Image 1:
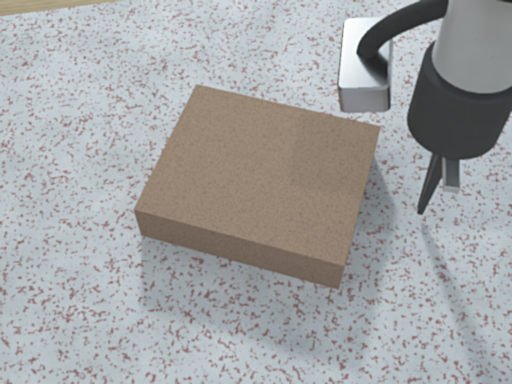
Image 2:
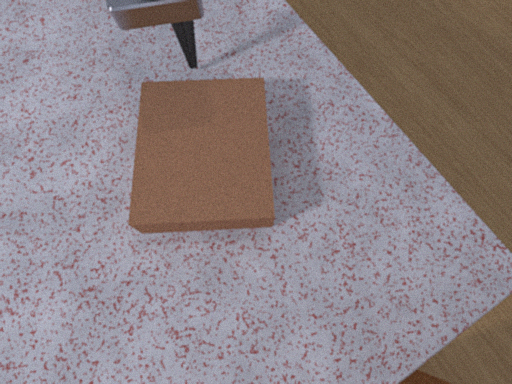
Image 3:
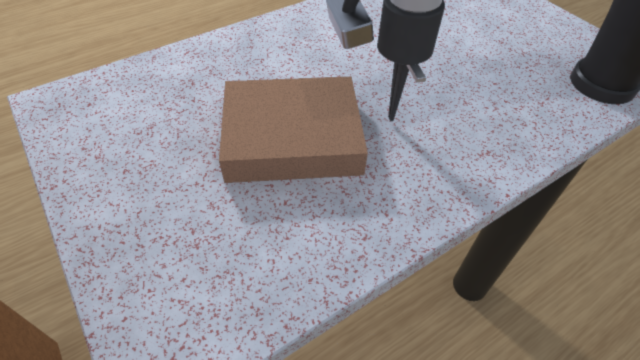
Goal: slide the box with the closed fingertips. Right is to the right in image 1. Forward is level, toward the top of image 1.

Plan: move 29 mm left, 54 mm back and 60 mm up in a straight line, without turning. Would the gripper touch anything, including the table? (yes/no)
no
